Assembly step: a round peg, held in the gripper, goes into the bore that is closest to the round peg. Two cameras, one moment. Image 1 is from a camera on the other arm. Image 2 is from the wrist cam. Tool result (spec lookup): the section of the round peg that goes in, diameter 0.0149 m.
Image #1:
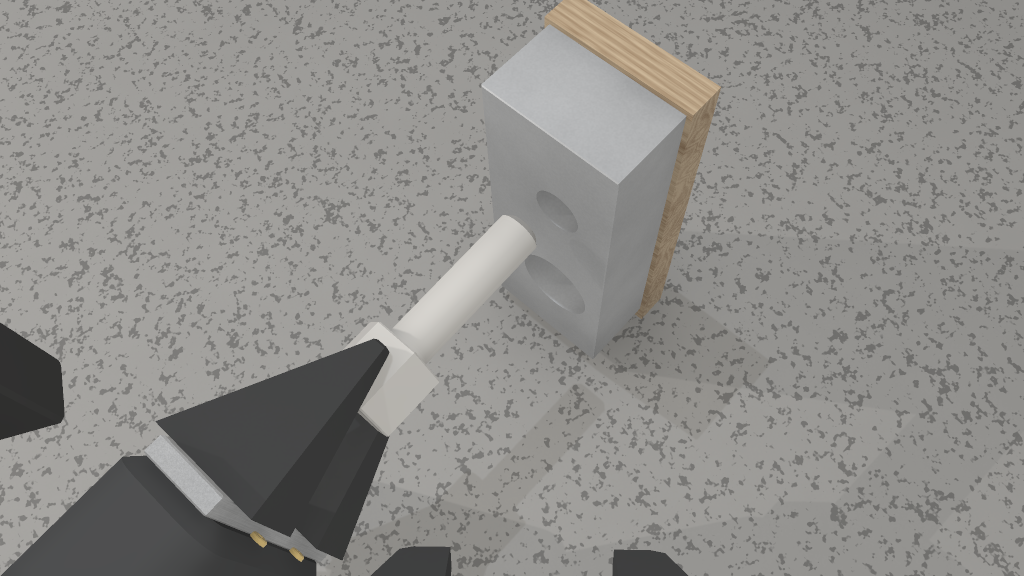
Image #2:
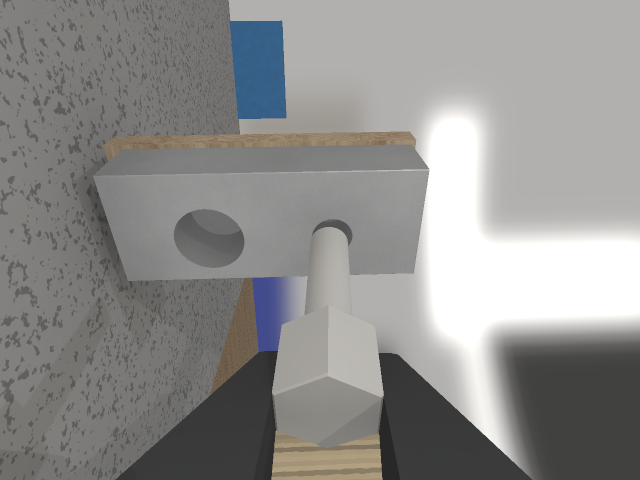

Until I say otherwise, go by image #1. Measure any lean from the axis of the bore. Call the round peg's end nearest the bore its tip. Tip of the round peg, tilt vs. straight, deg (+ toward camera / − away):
3°

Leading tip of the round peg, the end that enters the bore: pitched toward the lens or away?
Toward the lens

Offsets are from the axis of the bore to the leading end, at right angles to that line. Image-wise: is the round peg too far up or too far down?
Too far up

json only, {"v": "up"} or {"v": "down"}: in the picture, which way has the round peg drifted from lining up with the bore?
{"v": "up"}

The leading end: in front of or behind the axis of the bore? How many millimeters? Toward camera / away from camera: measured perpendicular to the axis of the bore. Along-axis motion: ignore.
4 mm behind

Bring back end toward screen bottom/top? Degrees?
Toward screen top, 2°
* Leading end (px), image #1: [522, 227]
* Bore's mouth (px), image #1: [556, 211]
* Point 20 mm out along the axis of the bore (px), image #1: [514, 253]
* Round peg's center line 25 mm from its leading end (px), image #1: [469, 283]
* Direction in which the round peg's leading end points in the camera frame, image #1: [0.66, -0.71, 0.25]
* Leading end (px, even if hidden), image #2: [329, 240]
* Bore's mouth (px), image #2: [332, 236]
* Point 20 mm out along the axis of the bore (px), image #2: [335, 264]
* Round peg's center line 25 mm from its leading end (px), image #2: [328, 279]
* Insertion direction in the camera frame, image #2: [-0.04, -0.53, 0.85]
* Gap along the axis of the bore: 11 mm
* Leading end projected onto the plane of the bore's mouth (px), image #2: [327, 226]
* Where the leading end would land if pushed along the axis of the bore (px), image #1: [544, 206]
